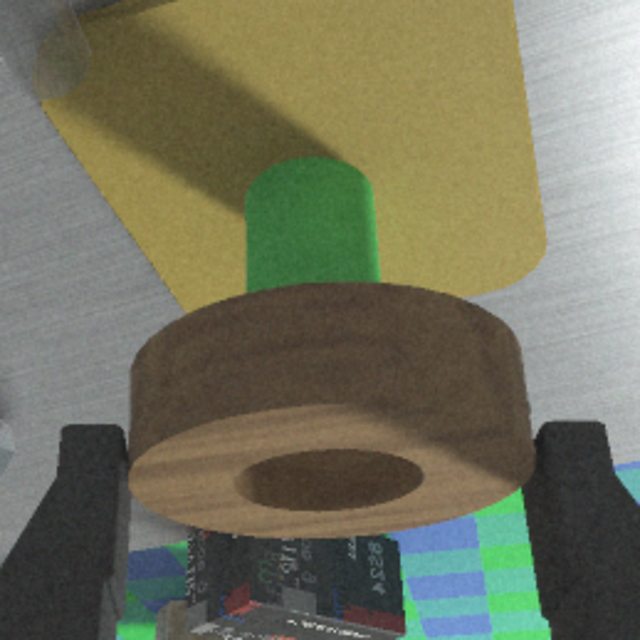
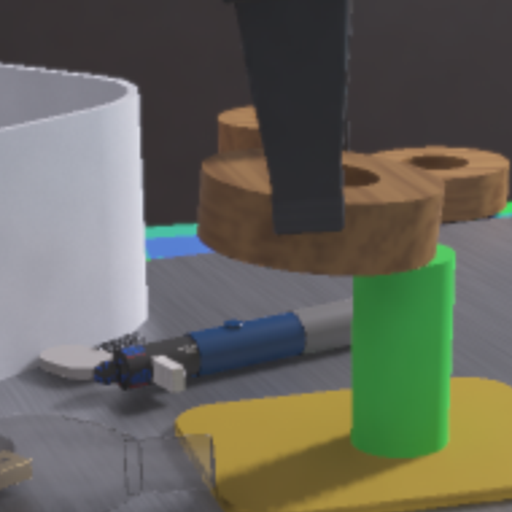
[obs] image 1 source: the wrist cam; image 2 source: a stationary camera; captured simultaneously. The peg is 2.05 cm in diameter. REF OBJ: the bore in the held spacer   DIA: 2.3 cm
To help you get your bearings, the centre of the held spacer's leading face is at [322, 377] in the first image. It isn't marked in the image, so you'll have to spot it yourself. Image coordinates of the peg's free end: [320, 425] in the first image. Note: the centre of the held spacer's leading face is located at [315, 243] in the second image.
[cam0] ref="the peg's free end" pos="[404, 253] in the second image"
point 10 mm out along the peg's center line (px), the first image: [323, 489]
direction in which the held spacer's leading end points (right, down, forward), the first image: [-0.01, -0.93, 0.37]
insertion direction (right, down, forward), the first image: [0.00, -0.89, 0.46]
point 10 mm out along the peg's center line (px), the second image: [405, 204]
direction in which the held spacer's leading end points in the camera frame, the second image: [-0.06, 0.90, 0.43]
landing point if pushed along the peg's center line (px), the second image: [315, 255]
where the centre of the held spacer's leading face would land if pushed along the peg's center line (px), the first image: [321, 360]

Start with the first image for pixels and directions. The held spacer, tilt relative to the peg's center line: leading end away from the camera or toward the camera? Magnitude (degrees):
toward, 6 degrees

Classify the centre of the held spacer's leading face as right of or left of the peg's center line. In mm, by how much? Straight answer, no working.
right, 0.6 mm
